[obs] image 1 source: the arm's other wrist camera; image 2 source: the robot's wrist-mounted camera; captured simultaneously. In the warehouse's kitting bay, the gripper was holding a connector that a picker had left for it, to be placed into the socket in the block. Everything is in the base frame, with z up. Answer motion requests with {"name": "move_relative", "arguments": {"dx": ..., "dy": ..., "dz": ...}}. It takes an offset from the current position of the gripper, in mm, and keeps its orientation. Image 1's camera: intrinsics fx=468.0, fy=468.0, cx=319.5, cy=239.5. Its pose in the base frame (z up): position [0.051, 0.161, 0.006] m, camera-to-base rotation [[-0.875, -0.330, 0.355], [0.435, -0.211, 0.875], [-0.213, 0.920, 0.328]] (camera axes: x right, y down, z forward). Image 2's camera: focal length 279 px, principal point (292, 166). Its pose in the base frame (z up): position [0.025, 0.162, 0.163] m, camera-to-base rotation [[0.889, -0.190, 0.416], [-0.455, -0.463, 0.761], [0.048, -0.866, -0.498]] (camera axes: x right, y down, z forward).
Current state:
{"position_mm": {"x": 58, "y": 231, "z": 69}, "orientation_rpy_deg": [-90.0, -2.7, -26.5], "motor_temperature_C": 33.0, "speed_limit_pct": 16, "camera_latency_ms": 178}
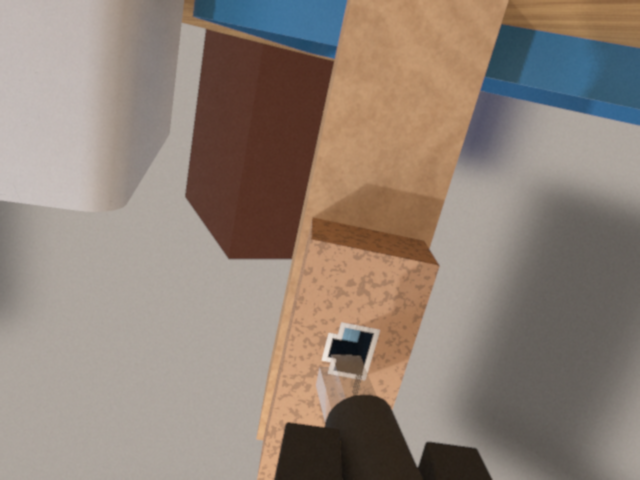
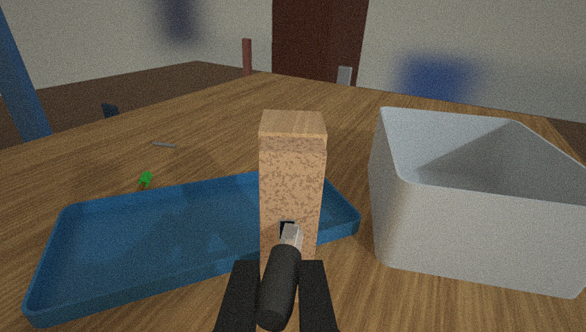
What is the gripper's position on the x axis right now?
58
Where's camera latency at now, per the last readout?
178 ms
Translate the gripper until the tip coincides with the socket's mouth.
{"name": "move_relative", "arguments": {"dx": 0, "dy": 6, "dz": -3}}
